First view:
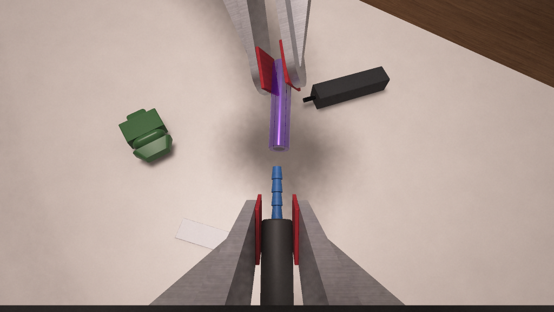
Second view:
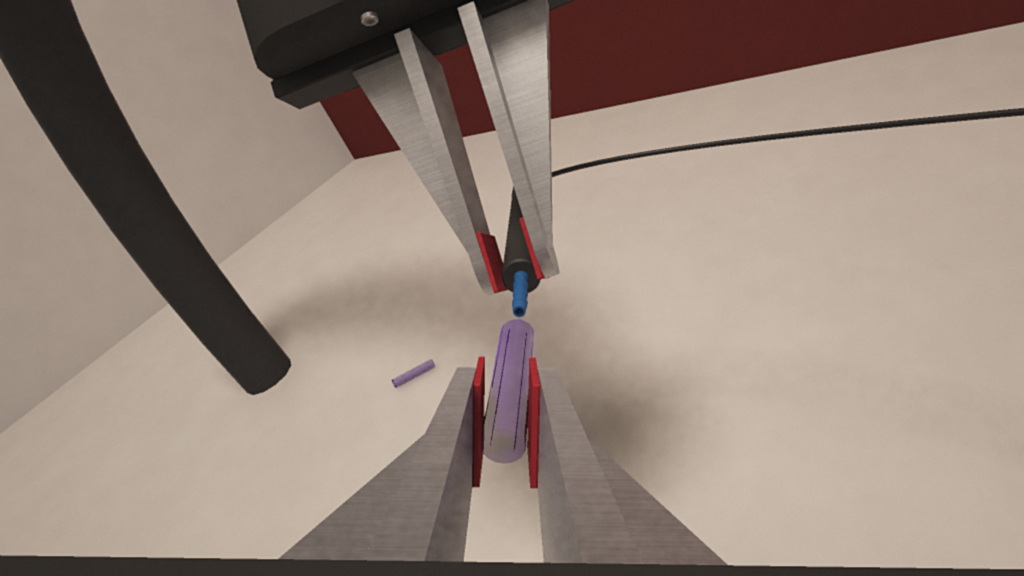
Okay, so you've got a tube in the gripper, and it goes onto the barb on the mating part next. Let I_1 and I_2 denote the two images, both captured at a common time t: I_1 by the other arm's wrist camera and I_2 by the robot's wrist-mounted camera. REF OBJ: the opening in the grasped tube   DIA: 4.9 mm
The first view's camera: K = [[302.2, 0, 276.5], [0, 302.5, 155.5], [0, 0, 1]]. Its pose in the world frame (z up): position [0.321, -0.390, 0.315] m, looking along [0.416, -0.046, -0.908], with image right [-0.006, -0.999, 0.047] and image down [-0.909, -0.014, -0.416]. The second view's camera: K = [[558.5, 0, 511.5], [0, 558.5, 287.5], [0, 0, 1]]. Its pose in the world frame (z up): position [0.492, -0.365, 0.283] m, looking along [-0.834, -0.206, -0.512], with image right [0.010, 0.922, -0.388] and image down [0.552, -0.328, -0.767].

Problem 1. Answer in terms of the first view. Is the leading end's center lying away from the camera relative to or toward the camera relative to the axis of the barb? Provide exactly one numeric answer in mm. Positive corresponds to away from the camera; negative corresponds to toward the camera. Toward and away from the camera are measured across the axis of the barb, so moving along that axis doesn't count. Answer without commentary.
1.7
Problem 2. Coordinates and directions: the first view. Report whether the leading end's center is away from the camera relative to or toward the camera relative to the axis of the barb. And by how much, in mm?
away, 1.7 mm
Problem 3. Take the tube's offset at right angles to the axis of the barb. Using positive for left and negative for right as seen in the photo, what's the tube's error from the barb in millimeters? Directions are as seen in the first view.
-0.8 mm
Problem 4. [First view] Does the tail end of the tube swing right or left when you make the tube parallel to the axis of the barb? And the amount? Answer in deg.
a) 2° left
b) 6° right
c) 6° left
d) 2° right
a
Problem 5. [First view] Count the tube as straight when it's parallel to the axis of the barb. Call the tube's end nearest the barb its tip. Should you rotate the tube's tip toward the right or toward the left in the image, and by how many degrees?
Toward the right, 2°
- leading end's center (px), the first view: (278, 149)
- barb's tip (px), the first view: (277, 167)
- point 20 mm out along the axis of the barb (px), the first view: (277, 122)
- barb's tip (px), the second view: (519, 311)
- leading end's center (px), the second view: (517, 333)
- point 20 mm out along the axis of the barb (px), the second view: (516, 352)
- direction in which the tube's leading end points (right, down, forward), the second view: [0.08, -0.45, 0.89]
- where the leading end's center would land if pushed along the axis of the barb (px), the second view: (518, 317)
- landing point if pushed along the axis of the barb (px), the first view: (279, 168)
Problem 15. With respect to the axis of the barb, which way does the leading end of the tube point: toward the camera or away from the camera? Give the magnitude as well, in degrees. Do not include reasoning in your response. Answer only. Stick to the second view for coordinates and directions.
0°
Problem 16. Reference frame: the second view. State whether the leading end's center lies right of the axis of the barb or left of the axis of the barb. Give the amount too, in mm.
left, 0.1 mm
